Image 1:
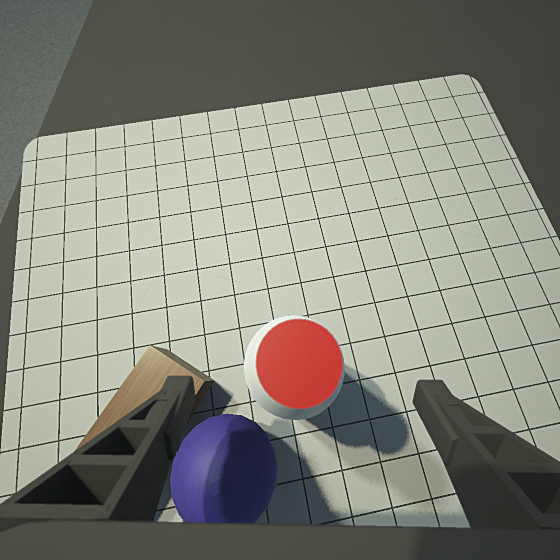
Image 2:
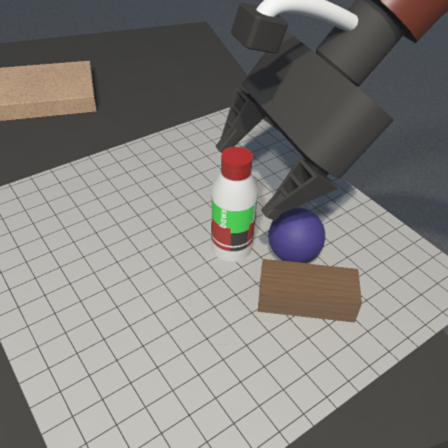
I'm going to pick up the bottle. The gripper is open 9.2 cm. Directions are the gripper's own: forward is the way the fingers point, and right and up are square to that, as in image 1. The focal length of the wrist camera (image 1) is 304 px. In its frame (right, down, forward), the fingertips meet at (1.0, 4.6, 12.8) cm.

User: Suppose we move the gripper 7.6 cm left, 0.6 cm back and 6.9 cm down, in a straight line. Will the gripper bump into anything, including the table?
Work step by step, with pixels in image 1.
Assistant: Path of the gripper's tip: (304, 389) to (143, 506)
Height above the table: 8.2 cm to 4.2 cm
After 8.8 cm, a finger hits the ball at (260, 502).
Answer: Yes

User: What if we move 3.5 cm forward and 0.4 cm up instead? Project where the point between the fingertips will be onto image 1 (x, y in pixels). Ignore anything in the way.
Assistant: (300, 335)

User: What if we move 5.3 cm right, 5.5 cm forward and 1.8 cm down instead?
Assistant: (385, 349)

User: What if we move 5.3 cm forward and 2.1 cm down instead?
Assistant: (297, 354)

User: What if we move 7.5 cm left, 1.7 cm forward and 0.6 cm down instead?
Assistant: (144, 371)

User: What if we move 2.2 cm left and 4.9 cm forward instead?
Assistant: (260, 327)

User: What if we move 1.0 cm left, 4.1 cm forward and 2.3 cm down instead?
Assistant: (280, 369)

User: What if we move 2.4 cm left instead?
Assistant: (246, 388)

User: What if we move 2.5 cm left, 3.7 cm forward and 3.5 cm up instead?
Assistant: (251, 277)
